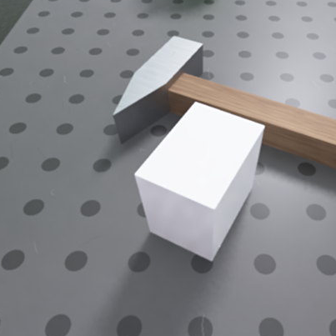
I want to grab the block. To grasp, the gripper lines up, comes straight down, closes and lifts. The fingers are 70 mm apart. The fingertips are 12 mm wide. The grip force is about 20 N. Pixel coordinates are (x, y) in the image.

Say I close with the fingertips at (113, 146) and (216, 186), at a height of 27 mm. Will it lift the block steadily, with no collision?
No
